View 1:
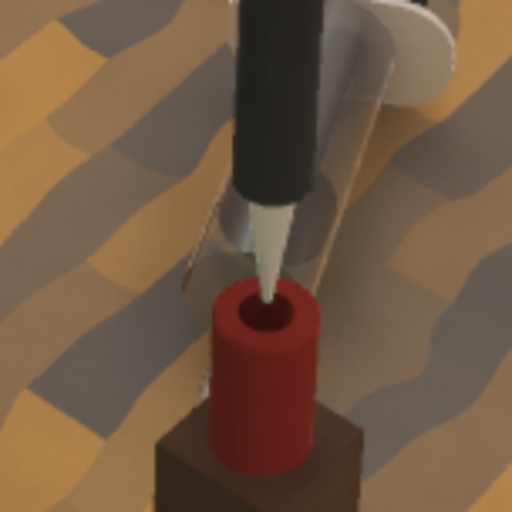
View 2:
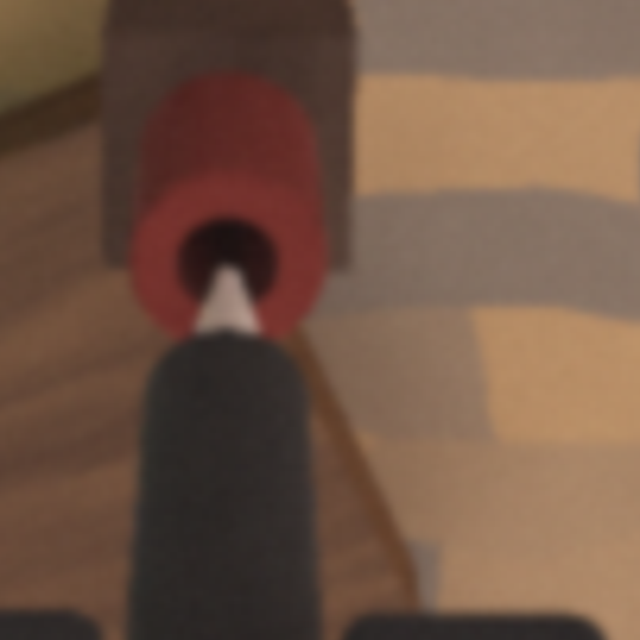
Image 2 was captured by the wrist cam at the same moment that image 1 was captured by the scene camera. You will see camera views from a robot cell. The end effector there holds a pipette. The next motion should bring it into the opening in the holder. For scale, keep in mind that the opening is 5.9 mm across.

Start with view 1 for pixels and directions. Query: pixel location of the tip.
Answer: (267, 298)
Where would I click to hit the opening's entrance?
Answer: (266, 311)
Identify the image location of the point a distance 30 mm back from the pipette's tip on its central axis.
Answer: (277, 76)
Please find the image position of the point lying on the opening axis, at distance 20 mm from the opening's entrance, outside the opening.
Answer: (273, 166)
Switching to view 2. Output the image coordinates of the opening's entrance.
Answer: (227, 264)
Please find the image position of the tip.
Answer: (227, 276)
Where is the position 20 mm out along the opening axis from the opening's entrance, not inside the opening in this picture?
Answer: (226, 417)
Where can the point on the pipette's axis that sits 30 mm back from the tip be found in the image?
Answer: (225, 530)
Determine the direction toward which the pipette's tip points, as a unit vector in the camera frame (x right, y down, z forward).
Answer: [0.02, -0.38, 0.93]
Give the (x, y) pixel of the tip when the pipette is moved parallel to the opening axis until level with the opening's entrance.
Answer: (227, 264)
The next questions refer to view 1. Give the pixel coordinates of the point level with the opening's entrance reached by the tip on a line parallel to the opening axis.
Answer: (266, 311)
